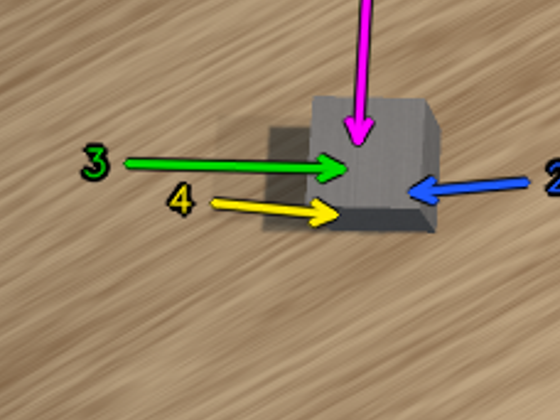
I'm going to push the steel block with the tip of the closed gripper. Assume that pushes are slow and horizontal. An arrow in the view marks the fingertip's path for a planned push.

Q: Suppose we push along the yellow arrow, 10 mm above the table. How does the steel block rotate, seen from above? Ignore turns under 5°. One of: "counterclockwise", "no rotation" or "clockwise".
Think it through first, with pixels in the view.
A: The push goes from (214, 203) to (333, 214).
In the view, it goes mostly right.
The center of mass is at (376, 166).
The push's line passes below the center of mass.
Pushing right, below the center of mass, turns it counterclockwise.
Answer: counterclockwise
